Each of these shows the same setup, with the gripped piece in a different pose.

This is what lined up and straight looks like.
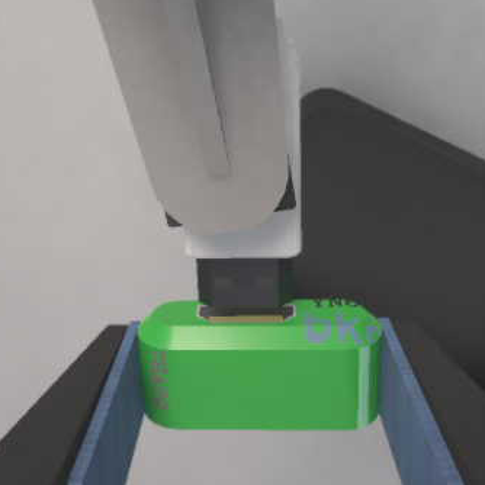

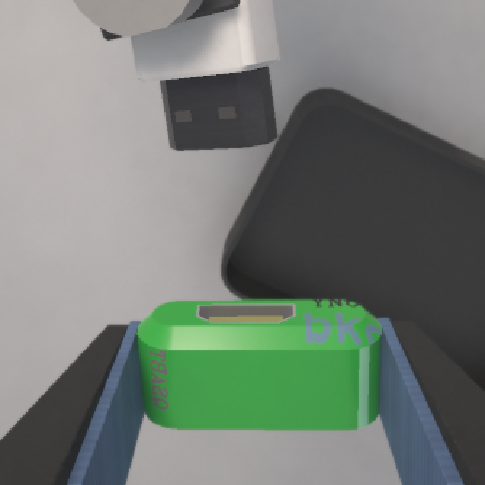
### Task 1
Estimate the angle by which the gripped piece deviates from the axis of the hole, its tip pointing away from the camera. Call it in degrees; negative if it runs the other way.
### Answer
-8
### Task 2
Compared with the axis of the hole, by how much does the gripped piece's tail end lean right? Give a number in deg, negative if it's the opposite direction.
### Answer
-6
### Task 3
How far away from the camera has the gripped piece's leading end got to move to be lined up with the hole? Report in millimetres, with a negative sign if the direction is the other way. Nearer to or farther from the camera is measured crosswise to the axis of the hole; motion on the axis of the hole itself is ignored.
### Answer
11.8
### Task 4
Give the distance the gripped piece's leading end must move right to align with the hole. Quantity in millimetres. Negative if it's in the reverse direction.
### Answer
2.7

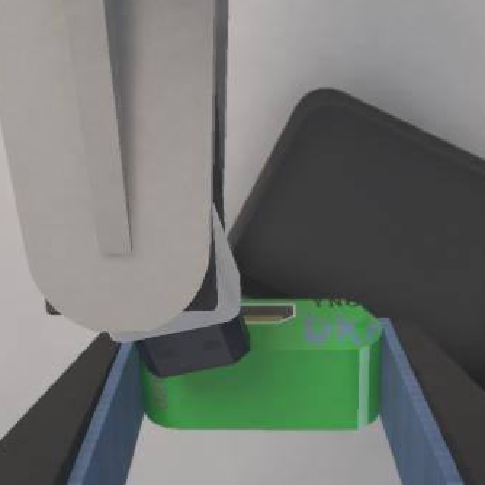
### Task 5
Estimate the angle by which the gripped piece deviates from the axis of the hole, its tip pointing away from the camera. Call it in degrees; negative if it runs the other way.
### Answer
12
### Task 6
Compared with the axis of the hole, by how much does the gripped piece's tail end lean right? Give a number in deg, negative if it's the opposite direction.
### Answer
-14
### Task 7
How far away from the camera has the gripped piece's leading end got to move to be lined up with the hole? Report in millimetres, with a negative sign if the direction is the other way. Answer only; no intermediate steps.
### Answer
14.3
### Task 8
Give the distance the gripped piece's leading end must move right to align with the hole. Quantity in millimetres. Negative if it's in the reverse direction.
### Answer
6.8

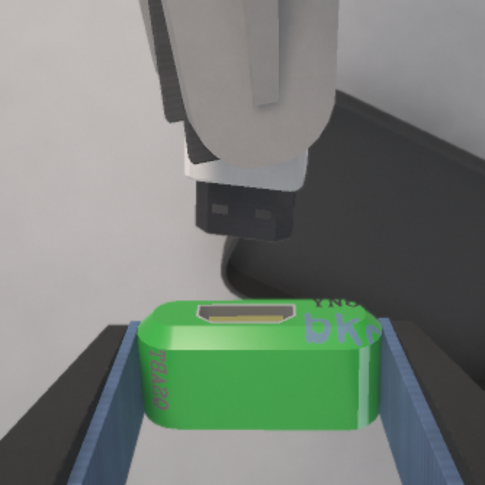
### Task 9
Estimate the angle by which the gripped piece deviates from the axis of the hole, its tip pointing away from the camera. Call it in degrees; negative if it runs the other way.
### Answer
4
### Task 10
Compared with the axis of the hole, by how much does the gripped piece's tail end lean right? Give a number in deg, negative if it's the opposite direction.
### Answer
4
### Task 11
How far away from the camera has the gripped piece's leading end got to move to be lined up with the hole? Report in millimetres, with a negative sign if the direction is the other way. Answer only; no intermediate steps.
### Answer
-0.1
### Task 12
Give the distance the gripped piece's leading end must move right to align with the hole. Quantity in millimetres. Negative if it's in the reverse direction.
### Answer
0.1

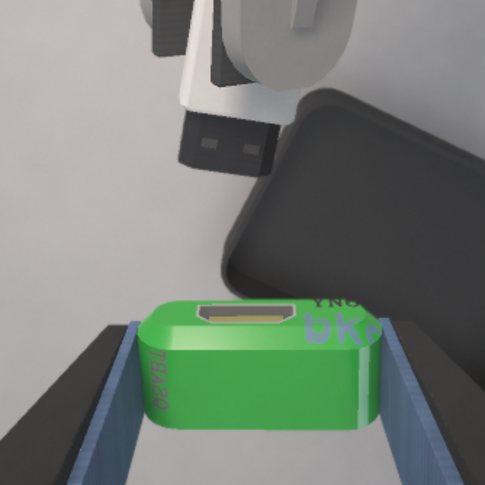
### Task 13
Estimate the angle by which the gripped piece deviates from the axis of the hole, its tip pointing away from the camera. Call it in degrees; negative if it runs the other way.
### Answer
0
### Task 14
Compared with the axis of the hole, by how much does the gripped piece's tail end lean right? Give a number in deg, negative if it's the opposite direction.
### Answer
12
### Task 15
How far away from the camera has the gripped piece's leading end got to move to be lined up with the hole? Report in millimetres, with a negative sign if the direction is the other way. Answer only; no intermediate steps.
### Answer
-5.2
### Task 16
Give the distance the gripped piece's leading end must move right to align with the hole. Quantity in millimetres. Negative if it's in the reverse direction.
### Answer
2.4
